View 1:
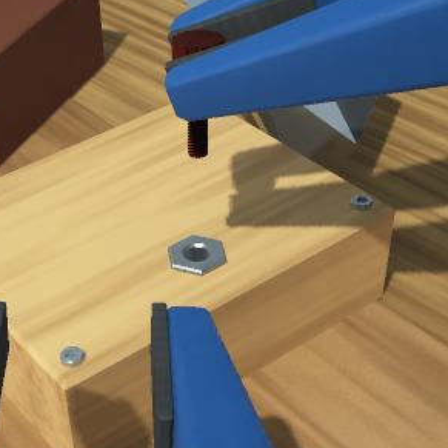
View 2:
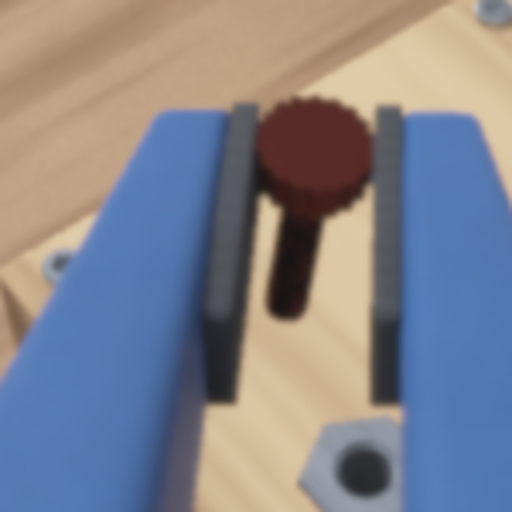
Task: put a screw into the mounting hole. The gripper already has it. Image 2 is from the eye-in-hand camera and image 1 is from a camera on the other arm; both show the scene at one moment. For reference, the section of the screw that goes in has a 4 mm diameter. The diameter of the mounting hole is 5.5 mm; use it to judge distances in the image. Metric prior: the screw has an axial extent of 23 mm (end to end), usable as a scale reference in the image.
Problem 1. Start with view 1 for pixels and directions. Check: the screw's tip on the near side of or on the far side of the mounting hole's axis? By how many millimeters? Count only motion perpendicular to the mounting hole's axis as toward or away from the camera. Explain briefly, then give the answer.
View 1: lower end at [198, 154], mounting hole at [197, 252]
View 2: lower end at [285, 305], mounting hole at [365, 469]
Let g be the gap along the axis, d the offset away from view 1's camera, and s the offset to the right in view 1
s ≈ 0.6 mm
In view 1 it looks 19.0 mm out along the axis: 0.79 g + 0.62 d = 19.0
In view 2 it looks -7.5 mm across the axis (right is positive): 1.0 d + 0.06 s = -7.5
Solving: g = 30.0 mm, d = -7.5 mm
Final answer: near side, 7.5 mm

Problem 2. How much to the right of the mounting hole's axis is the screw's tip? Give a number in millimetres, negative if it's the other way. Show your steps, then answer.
Lower end at [198, 154], mounting hole at [197, 252]
Gap along the axis ≈ 30.0 mm
Pushed straight in, it lands at [200, 273]
Its miss has a component of 2.7 px right
Scale that way ≈ 4.59 px/mm
Offset = 2.7 / 4.59 = 0.6 mm
Final answer: 0.6

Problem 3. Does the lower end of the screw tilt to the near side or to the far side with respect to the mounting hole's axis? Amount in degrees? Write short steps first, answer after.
If it were straight, the screw would be seen about 58° from end-on
It's seen about 65° from end-on
Its back end leans 65 - 58 = 7° to the far side, so its lower end points to the near side
Final answer: near side, 7°
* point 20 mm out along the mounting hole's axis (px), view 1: [195, 175]
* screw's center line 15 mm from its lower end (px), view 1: [197, 79]
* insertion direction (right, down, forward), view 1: [0.06, 0.73, 0.68]
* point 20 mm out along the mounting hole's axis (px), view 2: [370, 361]
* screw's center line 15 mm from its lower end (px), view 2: [305, 202]
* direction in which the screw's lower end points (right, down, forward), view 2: [-0.16, 0.61, 0.78]
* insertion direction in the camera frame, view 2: [-0.04, 0.62, 0.78]
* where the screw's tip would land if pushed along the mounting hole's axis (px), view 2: [290, 475]

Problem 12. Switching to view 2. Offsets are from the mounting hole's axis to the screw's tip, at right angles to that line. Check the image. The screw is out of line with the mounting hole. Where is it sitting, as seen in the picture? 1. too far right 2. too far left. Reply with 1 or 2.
2

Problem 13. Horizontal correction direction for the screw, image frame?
right
